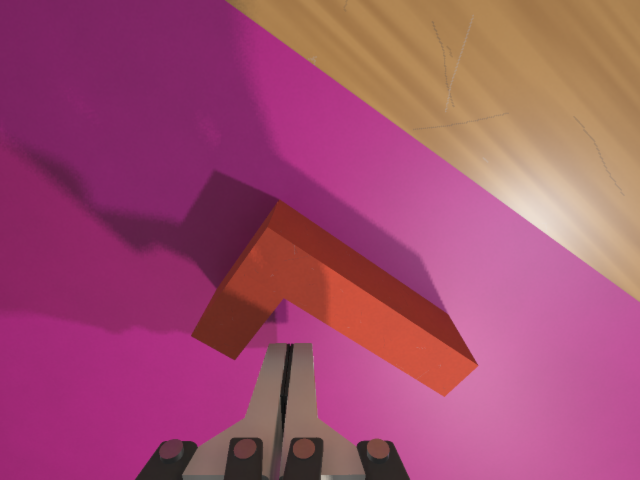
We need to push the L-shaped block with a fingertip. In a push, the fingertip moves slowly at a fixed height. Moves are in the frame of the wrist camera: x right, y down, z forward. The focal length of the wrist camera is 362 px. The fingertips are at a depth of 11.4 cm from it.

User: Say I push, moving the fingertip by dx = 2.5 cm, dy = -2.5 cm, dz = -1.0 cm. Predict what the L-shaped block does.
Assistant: It slides, and turns counterclockwise by about 30° (seen from above).

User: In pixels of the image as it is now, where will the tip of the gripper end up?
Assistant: (376, 296)

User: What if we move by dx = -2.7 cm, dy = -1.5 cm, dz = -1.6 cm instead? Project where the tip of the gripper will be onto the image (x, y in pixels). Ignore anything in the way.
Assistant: (187, 336)

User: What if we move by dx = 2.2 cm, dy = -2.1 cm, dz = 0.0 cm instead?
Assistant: (362, 304)
